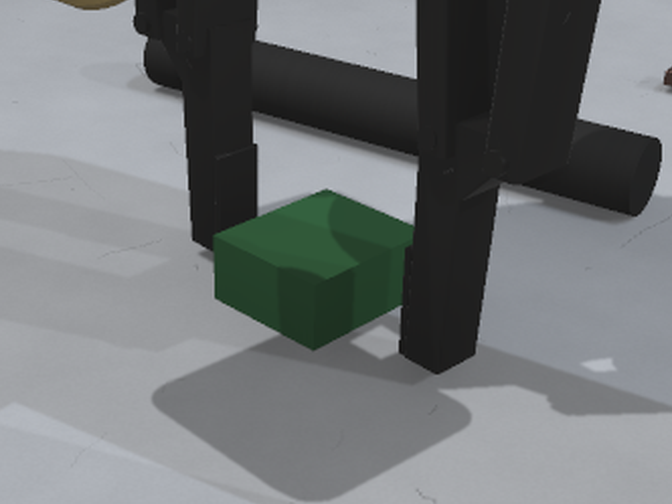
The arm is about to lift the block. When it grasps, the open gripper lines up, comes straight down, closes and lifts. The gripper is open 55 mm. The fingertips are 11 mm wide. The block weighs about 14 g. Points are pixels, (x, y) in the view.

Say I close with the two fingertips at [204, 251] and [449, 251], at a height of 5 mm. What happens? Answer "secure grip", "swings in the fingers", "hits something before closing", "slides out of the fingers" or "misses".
slides out of the fingers
